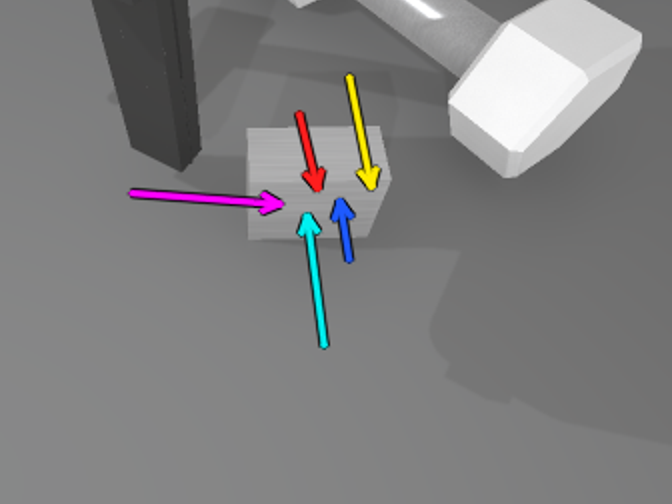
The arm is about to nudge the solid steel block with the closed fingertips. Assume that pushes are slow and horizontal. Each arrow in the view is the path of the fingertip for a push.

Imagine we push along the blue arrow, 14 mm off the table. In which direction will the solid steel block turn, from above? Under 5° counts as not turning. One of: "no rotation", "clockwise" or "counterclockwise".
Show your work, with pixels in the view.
The push goes from [349, 259] to [340, 201].
In the view, it goes mostly up.
The center of mass is at [310, 185]. Projected to the push's height, it's at [309, 192].
The push's line passes right of the center of mass.
Pushing up, right of the center of mass, turns it counterclockwise.
Answer: counterclockwise
